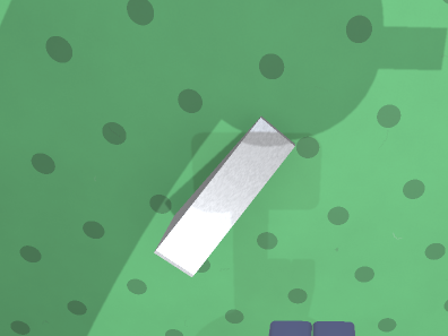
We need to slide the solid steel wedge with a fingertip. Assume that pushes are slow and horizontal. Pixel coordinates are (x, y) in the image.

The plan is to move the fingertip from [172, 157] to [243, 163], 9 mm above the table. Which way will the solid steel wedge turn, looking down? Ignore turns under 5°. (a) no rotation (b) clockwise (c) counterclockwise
b

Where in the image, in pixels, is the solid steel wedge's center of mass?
[215, 206]
